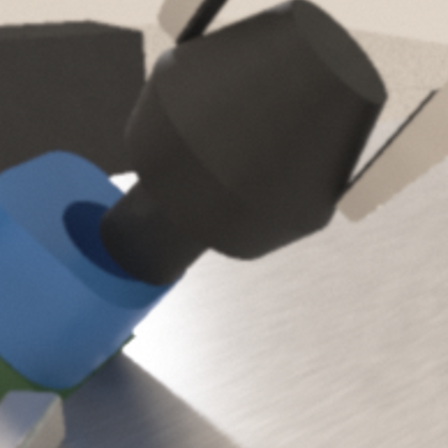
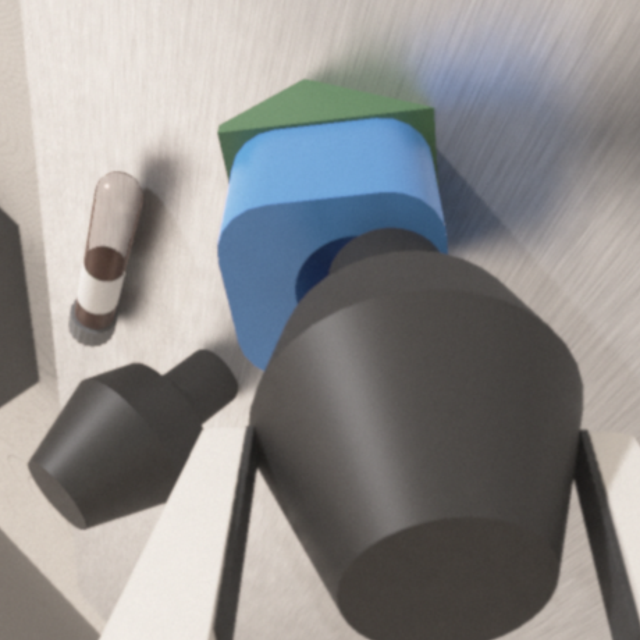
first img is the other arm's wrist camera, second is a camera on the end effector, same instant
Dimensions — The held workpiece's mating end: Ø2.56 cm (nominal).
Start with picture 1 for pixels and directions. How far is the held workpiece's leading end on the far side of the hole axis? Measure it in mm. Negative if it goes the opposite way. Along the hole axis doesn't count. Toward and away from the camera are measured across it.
2.8

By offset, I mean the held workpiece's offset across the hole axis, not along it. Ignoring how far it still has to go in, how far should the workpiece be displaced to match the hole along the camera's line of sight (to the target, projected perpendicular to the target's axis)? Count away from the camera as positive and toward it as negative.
-2.8 mm

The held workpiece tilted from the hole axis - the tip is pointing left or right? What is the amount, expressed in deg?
Left, 3.6 degrees

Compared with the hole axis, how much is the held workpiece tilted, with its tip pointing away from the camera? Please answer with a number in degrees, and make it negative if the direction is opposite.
0.7
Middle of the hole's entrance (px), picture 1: [111, 240]
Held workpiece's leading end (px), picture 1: [138, 250]
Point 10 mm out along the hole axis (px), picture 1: [132, 216]
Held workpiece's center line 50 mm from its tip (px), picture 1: [257, 132]
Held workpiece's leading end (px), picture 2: [386, 277]
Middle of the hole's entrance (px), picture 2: [359, 291]
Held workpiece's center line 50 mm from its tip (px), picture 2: [418, 440]
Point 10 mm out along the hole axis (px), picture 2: [360, 318]
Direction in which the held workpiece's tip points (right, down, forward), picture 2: [-0.07, -0.66, 0.75]
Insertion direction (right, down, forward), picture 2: [-0.01, -0.66, 0.75]
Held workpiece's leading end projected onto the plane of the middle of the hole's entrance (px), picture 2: [386, 274]
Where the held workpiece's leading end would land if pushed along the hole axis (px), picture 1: [135, 252]

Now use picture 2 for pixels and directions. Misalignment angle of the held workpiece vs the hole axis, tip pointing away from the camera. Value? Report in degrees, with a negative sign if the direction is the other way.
0.0
